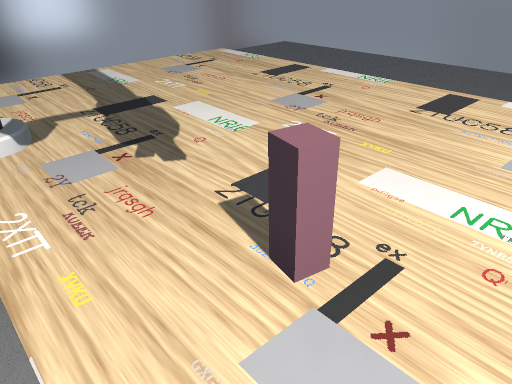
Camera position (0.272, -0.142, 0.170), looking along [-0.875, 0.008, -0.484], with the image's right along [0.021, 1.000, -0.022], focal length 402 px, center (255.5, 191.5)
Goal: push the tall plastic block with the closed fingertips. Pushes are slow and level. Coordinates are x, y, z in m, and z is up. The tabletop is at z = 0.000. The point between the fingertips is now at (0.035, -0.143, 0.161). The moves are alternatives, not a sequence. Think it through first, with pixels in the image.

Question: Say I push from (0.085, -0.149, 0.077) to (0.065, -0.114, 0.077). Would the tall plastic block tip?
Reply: Center of mass: (300, 204)
Path: (238, 173) to (301, 156)
The push is 0.077 m up, and the edge of the base is 0.014 m past the center of mass.
Tipping takes table friction over about 0.2, and most tables have more.
Answer: Yes

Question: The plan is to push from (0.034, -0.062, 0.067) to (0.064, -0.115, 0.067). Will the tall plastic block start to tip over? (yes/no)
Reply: Center of mass: (300, 204)
Path: (376, 149) to (299, 171)
The push is 0.067 m up, and the edge of the base is 0.014 m past the center of mass.
Tipping takes table friction over about 0.2, and most tables have more.
Answer: yes
